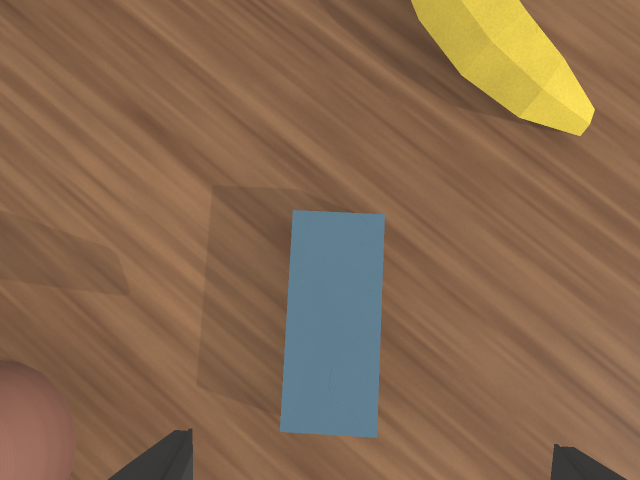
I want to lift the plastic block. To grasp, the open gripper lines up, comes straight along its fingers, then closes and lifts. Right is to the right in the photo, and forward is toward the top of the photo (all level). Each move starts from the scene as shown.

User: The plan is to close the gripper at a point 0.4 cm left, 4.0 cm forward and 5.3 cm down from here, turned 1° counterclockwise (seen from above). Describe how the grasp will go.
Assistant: It's held firmly, and lifts cleanly.

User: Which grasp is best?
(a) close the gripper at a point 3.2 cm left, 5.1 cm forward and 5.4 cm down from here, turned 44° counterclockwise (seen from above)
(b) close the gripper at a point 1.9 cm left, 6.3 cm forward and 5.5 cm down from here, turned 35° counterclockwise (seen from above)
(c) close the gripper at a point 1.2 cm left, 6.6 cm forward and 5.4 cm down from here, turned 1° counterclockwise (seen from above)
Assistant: (c)

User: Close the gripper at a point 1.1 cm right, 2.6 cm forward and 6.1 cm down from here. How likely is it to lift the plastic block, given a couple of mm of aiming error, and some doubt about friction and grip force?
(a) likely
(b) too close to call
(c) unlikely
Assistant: a

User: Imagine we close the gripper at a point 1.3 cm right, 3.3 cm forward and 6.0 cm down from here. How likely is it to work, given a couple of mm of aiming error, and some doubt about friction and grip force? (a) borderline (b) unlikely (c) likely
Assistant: c

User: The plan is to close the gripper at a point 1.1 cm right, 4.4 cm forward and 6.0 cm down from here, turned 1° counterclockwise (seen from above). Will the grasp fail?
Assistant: No.

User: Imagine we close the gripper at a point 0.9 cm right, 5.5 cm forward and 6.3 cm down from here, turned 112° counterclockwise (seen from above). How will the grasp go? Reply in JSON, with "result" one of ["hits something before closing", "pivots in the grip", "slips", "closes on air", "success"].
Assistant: {"result": "slips"}

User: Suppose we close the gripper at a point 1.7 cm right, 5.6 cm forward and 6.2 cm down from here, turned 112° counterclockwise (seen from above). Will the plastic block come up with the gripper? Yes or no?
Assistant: No

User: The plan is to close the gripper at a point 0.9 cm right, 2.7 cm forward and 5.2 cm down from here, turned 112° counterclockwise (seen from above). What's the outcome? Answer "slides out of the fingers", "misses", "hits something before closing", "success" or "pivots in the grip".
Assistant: hits something before closing

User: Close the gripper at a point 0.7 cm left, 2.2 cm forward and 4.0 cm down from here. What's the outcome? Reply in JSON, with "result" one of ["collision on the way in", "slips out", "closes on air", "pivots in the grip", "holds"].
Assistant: {"result": "closes on air"}

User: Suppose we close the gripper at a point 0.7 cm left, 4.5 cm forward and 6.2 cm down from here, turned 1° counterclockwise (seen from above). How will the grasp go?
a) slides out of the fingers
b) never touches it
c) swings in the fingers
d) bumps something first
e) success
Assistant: e
